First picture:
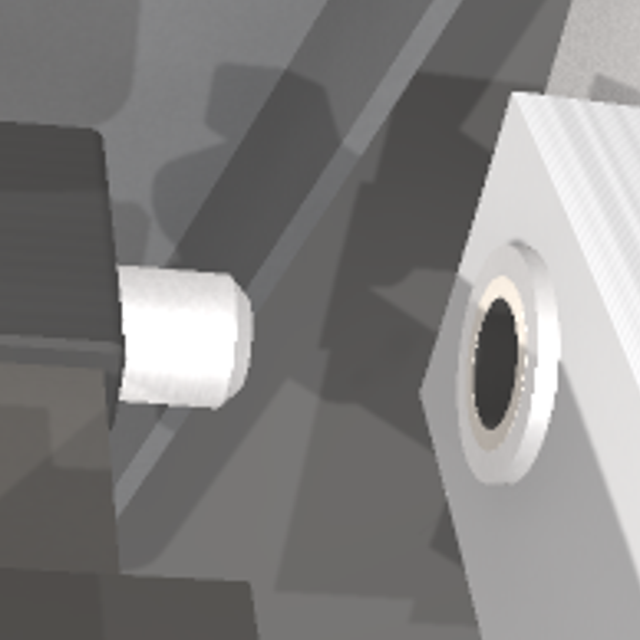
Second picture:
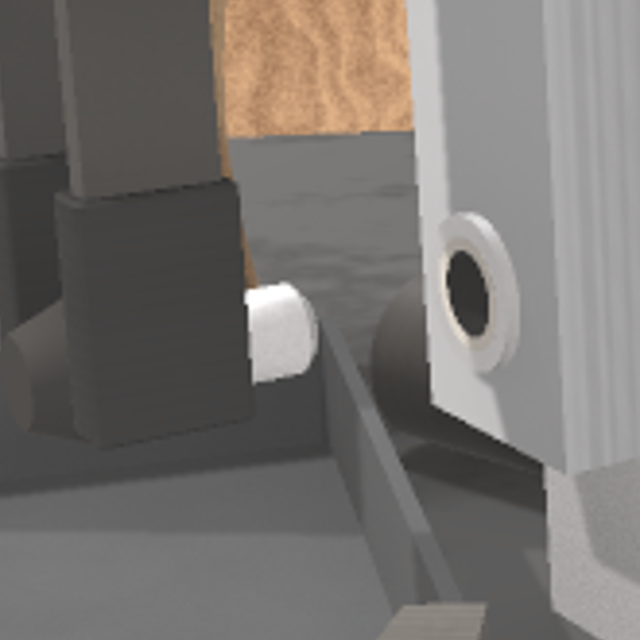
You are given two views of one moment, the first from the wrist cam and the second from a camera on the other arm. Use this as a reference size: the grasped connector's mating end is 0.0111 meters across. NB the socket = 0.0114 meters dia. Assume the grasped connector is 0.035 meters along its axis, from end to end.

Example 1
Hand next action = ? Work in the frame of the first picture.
It's lined up and straight, so guide it straight in.
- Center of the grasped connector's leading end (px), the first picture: (242, 342)
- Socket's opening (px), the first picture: (495, 363)
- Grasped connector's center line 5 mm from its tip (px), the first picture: (182, 337)
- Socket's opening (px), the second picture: (468, 294)
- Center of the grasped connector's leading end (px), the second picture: (304, 325)
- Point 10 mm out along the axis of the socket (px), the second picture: (396, 308)
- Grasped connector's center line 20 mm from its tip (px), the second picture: (144, 357)
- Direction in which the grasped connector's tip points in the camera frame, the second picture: [0.81, -0.17, 0.56]
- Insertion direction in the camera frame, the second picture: [0.81, -0.17, 0.56]
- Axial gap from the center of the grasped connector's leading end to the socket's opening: 22.3 mm
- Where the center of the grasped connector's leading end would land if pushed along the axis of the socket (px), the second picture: (467, 293)
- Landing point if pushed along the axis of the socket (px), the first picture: (495, 364)
